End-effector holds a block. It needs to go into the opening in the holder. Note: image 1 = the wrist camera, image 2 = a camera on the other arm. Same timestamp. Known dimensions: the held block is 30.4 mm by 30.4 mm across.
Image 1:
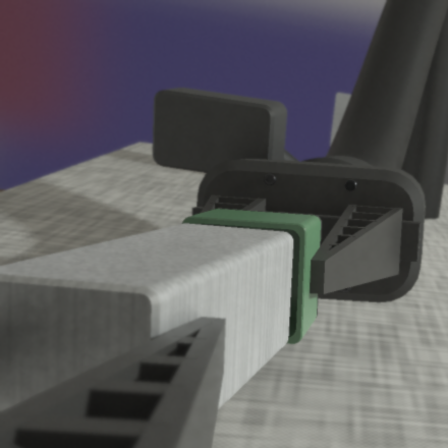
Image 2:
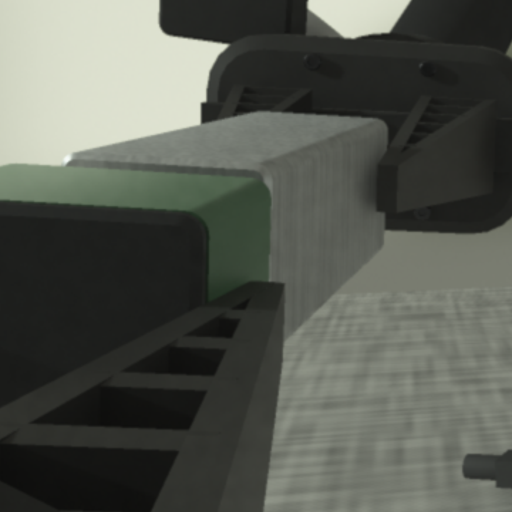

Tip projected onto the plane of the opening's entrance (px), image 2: [122, 286]

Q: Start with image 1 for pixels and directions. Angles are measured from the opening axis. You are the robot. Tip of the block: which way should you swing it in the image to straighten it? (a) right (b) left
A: b

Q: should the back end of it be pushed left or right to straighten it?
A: right
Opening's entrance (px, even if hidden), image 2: [134, 300]
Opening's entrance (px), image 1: [242, 281]
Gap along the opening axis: 15.3 mm
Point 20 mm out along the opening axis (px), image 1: [222, 295]

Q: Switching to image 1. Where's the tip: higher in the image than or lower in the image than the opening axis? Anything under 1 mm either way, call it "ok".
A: Higher

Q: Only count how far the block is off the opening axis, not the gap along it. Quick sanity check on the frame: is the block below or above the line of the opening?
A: Above
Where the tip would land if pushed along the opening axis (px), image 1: [248, 275]

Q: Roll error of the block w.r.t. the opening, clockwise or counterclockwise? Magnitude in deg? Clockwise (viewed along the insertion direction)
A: Clockwise, 0.6 degrees
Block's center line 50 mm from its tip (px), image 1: [150, 328]
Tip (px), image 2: [164, 261]

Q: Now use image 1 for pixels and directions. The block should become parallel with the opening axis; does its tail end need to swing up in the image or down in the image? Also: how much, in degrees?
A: Down, 0.6 degrees

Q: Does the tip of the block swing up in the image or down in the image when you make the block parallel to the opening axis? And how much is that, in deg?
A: Up, 0.6 degrees
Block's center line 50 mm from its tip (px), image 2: [271, 206]
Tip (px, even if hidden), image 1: [233, 285]
